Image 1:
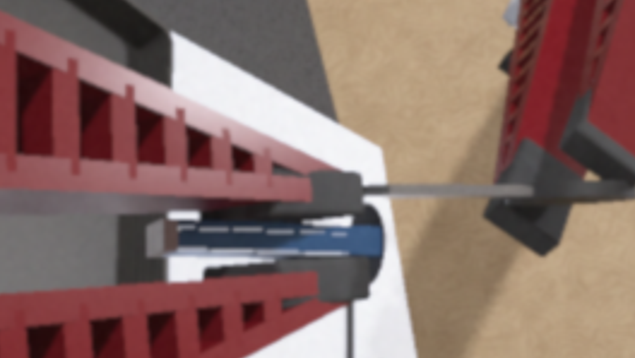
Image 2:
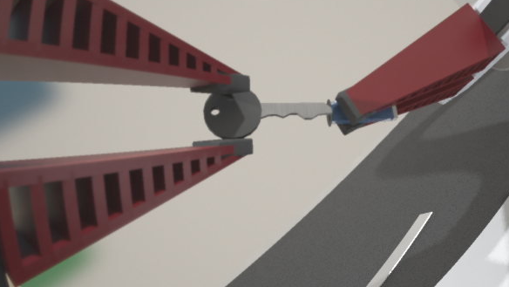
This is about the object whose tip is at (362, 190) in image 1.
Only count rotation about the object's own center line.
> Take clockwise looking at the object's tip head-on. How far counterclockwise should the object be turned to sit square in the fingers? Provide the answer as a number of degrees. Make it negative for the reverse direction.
24

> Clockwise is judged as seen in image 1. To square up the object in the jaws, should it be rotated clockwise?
No

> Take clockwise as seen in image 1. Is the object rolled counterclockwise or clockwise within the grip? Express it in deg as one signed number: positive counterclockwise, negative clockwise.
-24
